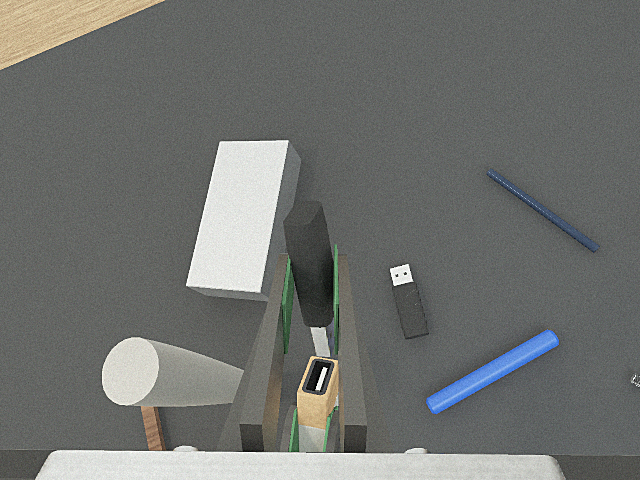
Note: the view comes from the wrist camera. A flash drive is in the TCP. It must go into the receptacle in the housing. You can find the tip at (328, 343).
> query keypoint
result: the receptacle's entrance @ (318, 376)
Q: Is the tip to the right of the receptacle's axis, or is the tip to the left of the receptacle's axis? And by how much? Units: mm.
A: right, 3 mm
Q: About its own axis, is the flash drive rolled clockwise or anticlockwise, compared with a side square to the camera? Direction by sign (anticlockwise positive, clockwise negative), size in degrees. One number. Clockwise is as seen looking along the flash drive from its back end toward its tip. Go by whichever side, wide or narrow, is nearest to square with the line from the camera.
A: -21
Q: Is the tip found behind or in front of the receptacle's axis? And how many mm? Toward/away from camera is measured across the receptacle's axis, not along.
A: behind, 2 mm
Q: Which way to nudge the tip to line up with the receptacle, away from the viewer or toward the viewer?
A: toward
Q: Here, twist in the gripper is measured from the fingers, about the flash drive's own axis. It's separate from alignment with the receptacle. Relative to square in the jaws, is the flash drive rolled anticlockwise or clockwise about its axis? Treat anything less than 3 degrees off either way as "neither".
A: clockwise
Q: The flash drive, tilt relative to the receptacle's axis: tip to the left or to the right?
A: right
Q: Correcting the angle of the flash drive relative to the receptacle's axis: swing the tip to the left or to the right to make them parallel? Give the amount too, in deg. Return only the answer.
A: left, 9 degrees
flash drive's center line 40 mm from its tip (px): (305, 226)
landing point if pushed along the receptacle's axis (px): (328, 371)
